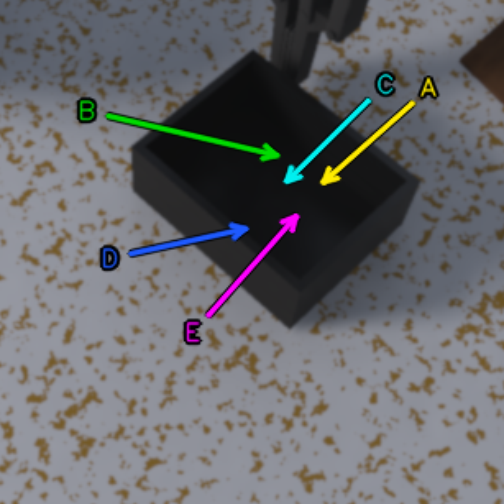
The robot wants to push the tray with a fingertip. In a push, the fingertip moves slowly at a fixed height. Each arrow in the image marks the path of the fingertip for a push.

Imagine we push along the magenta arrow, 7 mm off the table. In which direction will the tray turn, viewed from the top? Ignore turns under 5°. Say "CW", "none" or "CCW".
CCW
